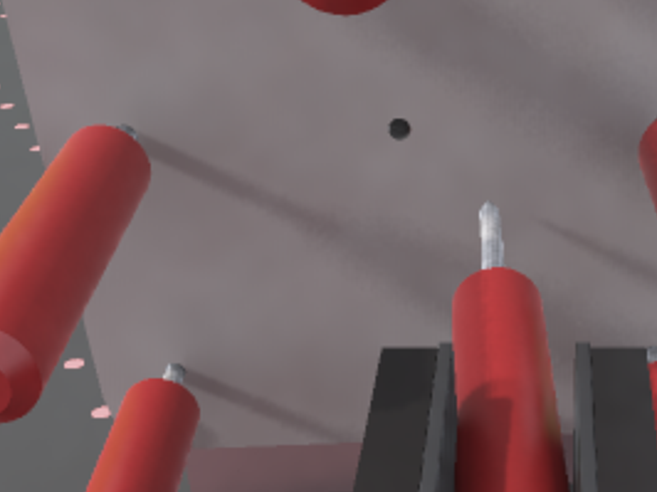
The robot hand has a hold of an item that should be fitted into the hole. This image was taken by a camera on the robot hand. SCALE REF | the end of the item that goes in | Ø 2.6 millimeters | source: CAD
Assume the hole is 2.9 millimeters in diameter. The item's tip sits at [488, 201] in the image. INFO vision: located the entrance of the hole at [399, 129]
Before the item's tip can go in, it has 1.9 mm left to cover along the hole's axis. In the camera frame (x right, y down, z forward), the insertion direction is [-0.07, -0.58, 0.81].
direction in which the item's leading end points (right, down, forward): [-0.07, -0.59, 0.81]
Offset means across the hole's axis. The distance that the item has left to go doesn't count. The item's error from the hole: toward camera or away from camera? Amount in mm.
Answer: Away from camera, 9 mm.
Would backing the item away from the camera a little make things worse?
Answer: Yes
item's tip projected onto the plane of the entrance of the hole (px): [487, 196]
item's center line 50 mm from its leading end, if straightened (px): [503, 402]
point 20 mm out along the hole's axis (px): [394, 189]
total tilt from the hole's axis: 1°
